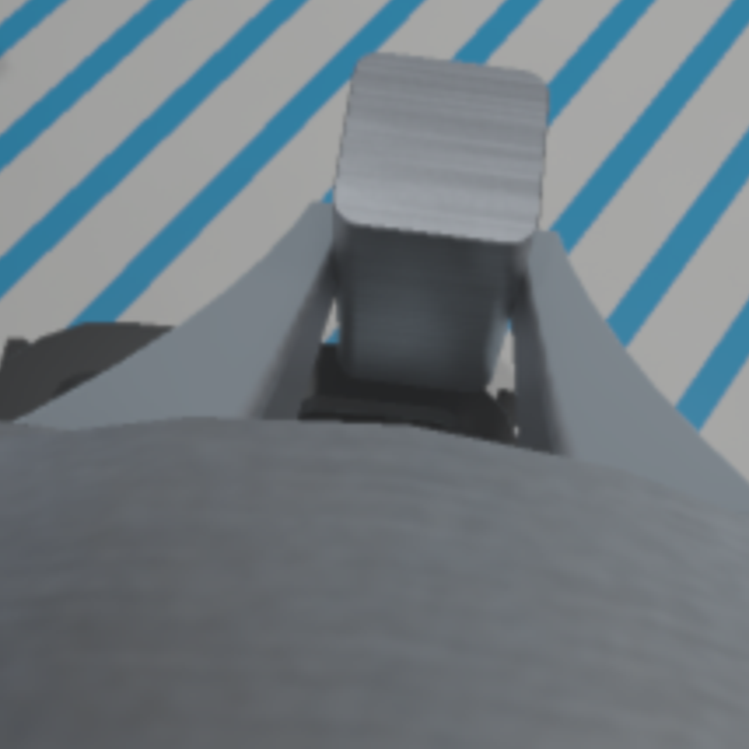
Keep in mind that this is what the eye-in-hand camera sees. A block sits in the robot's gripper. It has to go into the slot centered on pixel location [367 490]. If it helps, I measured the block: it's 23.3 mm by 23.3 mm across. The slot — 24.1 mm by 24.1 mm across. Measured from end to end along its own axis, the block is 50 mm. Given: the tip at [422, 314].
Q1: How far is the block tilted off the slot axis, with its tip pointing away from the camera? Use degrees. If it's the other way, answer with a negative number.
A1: 2
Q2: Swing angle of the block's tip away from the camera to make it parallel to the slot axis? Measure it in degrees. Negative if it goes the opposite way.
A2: -2
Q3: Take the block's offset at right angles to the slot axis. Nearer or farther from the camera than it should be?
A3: farther
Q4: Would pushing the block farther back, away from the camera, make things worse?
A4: Yes
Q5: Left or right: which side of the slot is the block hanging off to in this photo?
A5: right
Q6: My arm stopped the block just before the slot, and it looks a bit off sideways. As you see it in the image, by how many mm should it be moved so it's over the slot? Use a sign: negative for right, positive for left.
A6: +6.9 mm
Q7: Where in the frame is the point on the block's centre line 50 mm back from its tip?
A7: [444, 145]
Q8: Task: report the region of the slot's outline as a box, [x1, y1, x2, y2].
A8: [269, 401, 460, 584]
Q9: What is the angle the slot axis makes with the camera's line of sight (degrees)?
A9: 16°
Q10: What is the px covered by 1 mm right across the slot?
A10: 7.1
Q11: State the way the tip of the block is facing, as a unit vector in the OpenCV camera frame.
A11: [-0.08, 0.42, 0.90]
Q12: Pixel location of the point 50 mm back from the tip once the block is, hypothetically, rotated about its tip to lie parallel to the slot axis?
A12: [437, 133]
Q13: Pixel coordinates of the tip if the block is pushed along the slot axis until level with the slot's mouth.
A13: [422, 315]
